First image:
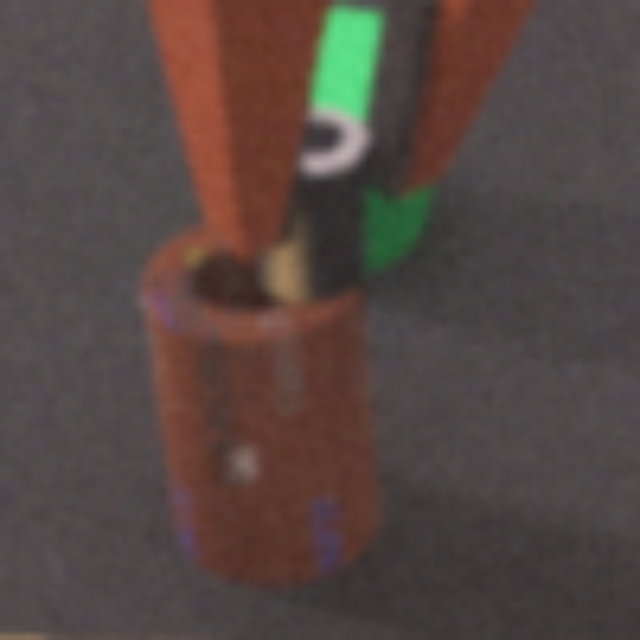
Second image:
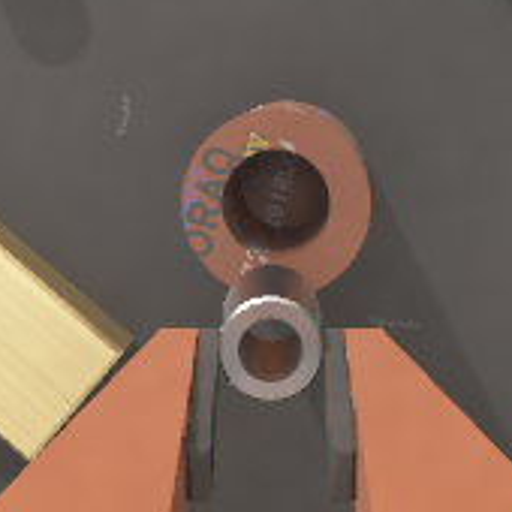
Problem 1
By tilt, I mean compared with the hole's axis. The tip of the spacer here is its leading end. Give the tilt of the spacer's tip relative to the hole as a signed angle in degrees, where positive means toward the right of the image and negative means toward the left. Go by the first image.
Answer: -4°

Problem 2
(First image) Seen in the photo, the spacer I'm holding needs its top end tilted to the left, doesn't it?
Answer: Yes

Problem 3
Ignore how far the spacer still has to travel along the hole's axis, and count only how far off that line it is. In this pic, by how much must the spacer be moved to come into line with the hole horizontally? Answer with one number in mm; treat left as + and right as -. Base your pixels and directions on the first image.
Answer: +5.4 mm

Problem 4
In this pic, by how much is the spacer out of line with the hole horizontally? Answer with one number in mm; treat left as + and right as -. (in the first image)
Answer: -5.4 mm

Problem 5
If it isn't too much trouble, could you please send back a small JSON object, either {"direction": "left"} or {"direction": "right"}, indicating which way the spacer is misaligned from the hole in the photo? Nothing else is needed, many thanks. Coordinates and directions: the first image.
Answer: {"direction": "right"}

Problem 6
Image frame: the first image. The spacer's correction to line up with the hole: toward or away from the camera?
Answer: Away

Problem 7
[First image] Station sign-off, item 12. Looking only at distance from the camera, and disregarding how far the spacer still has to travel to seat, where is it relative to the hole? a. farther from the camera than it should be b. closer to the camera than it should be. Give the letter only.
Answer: b

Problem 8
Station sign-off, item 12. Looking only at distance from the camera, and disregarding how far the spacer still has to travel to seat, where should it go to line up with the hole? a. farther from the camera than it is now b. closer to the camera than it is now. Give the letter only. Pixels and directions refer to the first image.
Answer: a

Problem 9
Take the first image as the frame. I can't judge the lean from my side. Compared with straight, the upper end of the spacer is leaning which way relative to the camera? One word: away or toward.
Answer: toward

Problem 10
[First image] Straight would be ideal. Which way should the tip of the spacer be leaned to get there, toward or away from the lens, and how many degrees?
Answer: Toward the lens, 2°

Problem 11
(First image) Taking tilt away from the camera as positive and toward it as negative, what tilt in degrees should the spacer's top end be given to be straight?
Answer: +2°
